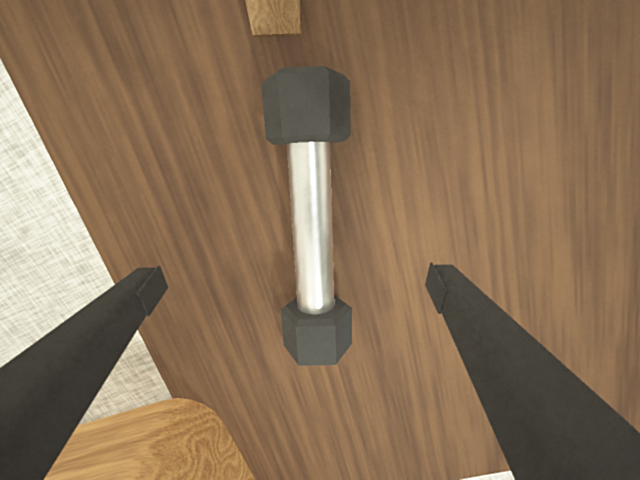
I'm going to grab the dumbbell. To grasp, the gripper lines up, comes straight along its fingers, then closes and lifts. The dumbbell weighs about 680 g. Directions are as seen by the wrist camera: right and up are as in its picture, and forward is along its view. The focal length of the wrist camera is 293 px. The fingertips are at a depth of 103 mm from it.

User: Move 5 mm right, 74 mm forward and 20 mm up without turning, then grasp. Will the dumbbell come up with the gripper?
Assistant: Yes.

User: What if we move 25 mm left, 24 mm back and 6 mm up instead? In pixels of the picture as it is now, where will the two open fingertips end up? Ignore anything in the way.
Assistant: [26, 266] and [367, 262]

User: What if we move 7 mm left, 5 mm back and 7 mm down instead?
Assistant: [136, 298] and [410, 295]

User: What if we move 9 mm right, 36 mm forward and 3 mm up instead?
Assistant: [223, 260] and [418, 258]

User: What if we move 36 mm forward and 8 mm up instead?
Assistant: [204, 249] and [399, 247]
